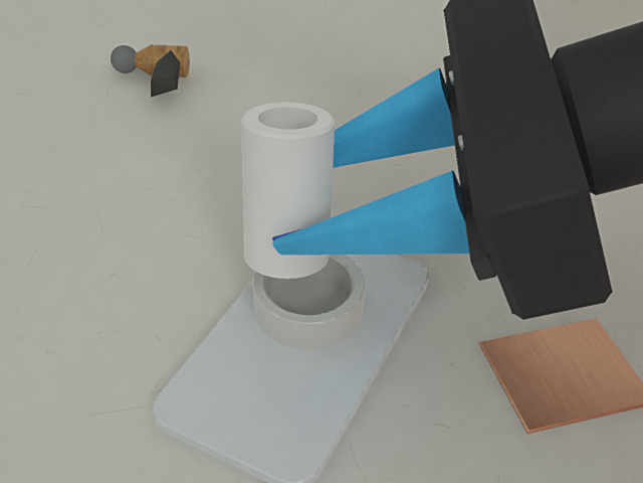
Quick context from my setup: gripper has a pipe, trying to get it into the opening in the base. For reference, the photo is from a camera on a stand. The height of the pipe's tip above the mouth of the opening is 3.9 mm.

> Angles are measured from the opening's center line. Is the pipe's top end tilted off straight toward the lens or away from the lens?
Away from the lens, 11 degrees.
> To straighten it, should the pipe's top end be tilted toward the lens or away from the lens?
Toward the lens, 11 degrees.
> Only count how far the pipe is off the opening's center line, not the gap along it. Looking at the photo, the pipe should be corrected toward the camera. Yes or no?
Yes
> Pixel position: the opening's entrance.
(308, 281)
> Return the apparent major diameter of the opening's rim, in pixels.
86 px
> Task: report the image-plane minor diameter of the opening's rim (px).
61 px
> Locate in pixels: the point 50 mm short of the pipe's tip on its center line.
(287, 136)
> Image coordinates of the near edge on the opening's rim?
(309, 313)
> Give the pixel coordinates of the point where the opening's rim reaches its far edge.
(308, 252)
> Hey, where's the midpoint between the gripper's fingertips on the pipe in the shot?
(279, 206)
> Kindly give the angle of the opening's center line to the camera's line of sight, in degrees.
45 degrees
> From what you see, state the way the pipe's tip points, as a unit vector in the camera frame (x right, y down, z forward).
[-0.03, 0.86, 0.51]
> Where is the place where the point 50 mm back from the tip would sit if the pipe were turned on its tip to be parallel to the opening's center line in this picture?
(284, 149)
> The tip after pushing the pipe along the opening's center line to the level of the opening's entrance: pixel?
(286, 262)
